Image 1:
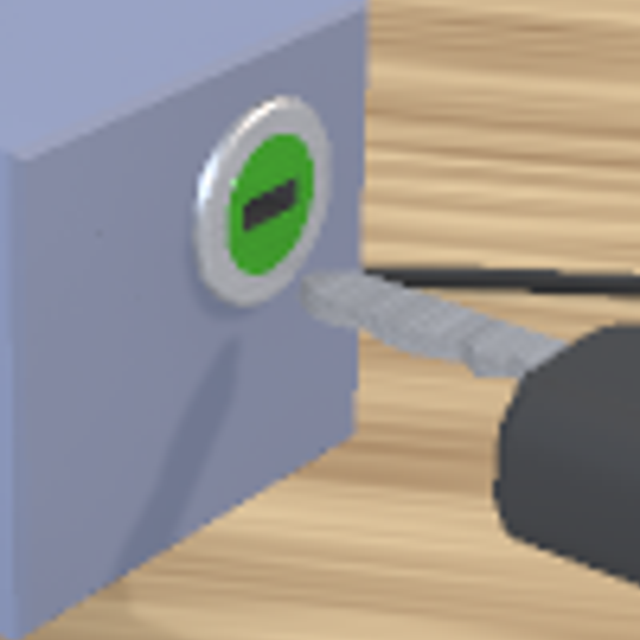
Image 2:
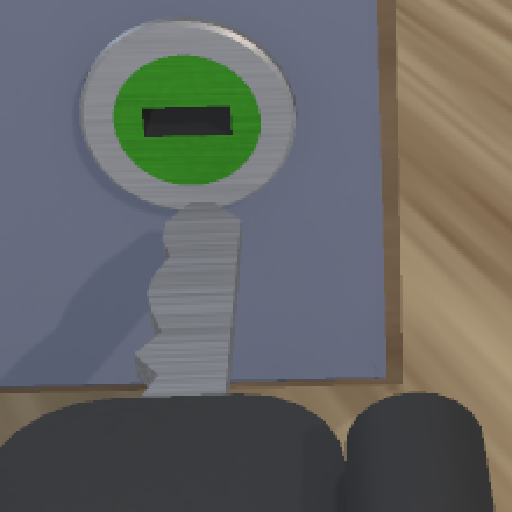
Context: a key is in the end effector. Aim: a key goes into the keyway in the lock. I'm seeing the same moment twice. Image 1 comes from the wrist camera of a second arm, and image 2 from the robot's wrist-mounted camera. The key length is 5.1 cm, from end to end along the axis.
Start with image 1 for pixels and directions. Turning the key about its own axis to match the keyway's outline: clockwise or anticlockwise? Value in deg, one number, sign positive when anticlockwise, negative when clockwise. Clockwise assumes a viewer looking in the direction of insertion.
0

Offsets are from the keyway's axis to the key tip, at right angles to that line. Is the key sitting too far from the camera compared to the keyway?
Yes

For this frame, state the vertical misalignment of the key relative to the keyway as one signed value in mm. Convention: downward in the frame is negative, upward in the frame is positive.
-6.2 mm

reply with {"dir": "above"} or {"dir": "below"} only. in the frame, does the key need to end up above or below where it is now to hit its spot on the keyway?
{"dir": "above"}

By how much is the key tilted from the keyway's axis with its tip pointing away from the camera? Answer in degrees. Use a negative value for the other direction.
-2

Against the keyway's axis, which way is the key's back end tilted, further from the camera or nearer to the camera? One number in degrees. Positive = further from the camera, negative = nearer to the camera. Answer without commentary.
2
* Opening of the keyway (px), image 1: (270, 204)
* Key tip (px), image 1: (306, 286)
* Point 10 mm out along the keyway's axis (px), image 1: (360, 232)
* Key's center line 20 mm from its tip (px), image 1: (492, 350)
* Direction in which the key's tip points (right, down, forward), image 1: [-0.81, -0.26, 0.52]
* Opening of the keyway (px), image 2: (187, 121)
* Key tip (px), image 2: (202, 213)
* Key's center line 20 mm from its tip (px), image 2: (183, 357)
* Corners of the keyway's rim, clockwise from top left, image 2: (141, 108), (230, 105), (232, 134), (144, 137)
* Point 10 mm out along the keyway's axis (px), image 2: (174, 178)
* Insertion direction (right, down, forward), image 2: [0.00, -0.43, 0.91]
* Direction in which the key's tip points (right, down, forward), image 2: [-0.02, -0.45, 0.89]
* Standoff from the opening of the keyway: 3.3 mm
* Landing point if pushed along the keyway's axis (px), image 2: (206, 193)
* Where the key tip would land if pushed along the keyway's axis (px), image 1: (276, 276)
